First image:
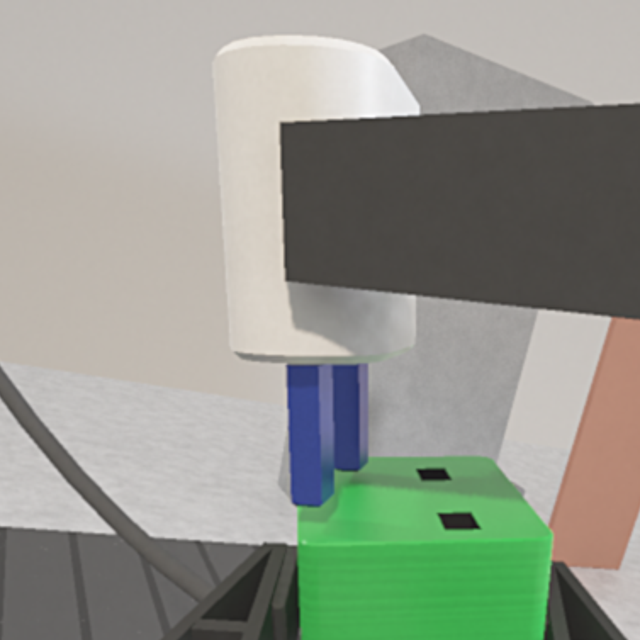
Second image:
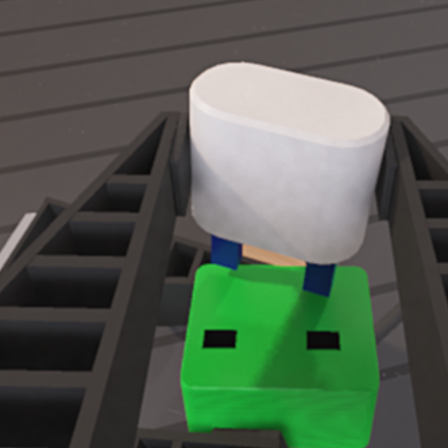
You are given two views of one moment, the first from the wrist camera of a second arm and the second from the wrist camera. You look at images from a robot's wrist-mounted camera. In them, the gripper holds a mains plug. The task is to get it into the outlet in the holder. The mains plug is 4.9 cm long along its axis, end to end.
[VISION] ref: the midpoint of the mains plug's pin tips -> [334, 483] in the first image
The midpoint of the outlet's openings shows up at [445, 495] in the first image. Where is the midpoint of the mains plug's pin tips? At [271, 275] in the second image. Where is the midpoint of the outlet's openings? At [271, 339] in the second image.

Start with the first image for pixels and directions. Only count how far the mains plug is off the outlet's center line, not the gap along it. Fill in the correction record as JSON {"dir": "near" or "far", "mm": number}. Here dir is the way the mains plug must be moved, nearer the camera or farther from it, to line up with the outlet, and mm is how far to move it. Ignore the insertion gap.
{"dir": "far", "mm": 2.1}

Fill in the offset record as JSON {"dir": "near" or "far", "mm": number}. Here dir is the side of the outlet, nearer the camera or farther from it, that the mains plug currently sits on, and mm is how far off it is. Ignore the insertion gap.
{"dir": "near", "mm": 2.1}

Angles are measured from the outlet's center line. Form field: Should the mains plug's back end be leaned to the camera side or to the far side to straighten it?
The back end should be leaned 4.2° to the camera side.

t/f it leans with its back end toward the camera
false

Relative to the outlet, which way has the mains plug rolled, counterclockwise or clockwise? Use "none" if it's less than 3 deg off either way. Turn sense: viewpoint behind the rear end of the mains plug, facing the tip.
Clockwise

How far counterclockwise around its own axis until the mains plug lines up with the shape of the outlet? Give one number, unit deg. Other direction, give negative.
16.3

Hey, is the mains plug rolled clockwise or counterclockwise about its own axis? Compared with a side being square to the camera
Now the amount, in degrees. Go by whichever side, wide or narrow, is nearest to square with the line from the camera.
14.3 deg clockwise

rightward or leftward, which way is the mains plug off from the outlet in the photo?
leftward

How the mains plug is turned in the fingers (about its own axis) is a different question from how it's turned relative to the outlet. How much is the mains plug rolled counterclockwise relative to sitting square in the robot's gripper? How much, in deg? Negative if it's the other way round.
-16.3

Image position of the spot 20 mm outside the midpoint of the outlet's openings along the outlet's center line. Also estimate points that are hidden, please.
[450, 352]

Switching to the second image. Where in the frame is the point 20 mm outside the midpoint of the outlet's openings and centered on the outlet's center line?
[270, 276]

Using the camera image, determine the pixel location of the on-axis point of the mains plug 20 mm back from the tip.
[277, 212]

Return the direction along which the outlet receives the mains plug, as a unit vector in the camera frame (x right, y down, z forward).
[0.00, 0.78, 0.62]

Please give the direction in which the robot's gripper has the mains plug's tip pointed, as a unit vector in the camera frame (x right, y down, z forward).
[-0.08, 0.78, 0.62]

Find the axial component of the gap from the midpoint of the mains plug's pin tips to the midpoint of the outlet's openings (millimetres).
2.2

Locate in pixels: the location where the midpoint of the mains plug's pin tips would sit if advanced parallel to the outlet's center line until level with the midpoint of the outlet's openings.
[271, 281]

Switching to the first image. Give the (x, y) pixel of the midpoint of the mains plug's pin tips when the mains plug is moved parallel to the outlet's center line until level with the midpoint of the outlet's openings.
[334, 498]
